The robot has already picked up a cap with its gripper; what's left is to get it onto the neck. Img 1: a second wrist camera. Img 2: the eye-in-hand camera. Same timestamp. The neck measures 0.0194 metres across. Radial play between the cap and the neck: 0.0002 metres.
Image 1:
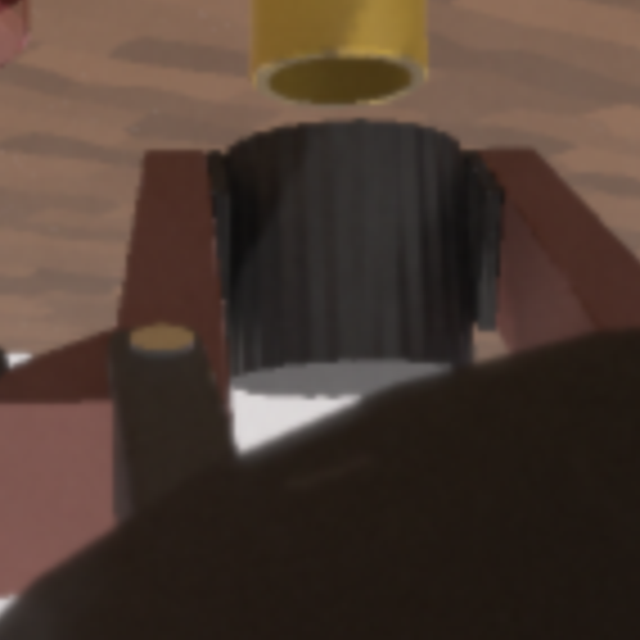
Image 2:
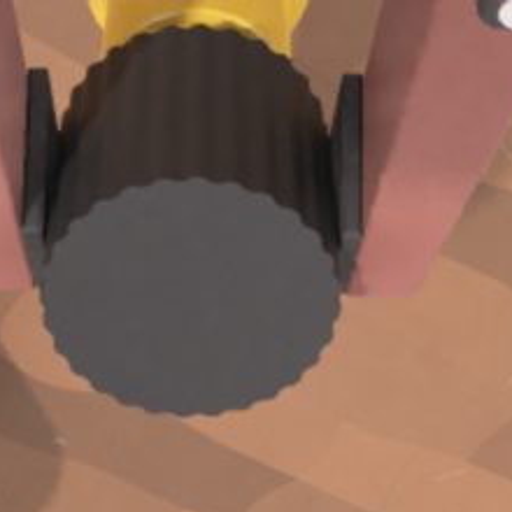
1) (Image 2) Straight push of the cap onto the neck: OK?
Yes. It's lined up and straight, so push it straight on.
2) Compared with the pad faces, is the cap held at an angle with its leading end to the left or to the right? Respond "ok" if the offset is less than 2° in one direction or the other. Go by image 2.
ok
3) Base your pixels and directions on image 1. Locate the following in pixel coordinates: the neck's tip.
[340, 81]
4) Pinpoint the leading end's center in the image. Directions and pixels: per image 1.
[342, 155]
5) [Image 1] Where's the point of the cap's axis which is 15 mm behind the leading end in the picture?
[347, 293]
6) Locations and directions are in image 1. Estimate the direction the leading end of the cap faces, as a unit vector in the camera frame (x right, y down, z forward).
[-0.03, -0.97, 0.26]
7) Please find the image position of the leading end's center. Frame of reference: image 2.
[193, 147]
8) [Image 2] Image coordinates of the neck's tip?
[195, 100]
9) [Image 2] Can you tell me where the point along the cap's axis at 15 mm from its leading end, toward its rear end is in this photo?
[191, 241]
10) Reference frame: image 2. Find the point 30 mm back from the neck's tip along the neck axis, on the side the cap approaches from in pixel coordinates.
[191, 287]
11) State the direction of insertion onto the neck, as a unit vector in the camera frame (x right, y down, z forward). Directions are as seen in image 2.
[0.03, -0.73, 0.68]
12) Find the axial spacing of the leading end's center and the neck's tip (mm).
8
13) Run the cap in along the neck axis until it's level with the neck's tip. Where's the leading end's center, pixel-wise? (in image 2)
[194, 100]
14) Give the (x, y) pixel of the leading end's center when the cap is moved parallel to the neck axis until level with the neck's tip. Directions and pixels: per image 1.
[339, 81]
